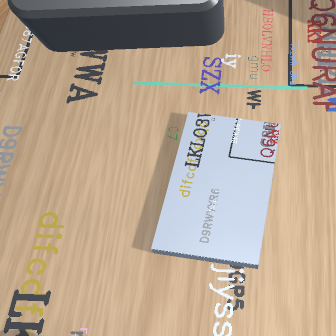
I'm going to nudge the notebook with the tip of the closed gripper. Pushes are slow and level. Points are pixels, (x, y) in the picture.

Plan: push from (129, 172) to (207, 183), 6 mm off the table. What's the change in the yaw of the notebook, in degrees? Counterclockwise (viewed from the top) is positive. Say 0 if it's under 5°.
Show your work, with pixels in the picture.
In the picture, it goes mostly right.
The center of mass is at (220, 185).
The push's line passes through the center of mass.
Pushing right, through the center of mass, slides it with almost no turn.
Answer: 0
